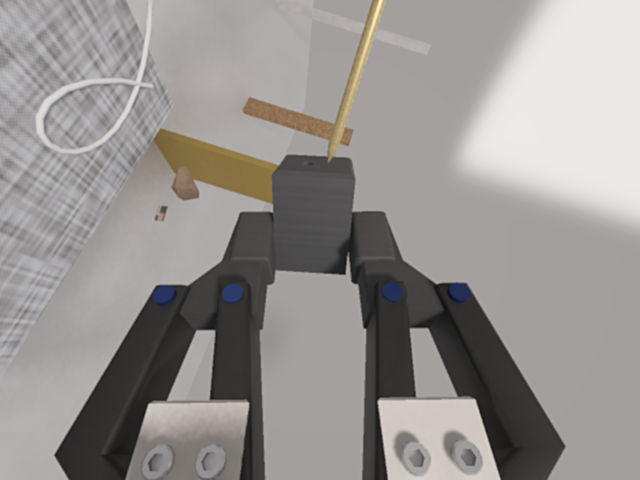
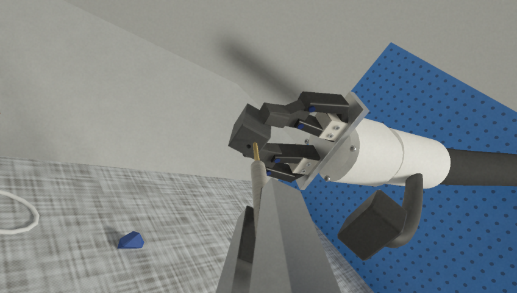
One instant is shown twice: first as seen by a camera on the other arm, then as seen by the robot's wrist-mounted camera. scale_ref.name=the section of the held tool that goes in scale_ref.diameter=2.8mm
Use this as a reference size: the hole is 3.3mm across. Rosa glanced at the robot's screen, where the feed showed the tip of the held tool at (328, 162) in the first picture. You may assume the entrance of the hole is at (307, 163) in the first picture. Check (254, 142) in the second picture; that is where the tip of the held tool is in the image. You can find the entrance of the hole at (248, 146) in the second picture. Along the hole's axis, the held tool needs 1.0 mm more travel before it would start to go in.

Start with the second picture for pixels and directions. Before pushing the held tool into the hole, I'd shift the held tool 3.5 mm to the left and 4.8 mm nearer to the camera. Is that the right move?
No. That move goes the wrong way. Tilt the held tool's tail end 5° to the left and 14° further from the camera, pivoting on its tip. Shift the held tool 3.5 mm to the left and 4.8 mm further from the camera. Then guide it straight in.
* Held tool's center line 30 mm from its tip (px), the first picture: (370, 28)
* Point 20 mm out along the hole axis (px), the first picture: (308, 79)
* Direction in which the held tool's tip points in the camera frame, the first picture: [-0.29, 0.83, 0.48]
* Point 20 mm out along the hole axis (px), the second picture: (245, 164)
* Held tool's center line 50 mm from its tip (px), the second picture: (259, 177)
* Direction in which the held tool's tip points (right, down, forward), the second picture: [-0.05, -0.37, 0.93]
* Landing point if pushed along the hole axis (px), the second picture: (254, 141)
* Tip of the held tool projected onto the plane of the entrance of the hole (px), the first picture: (327, 166)
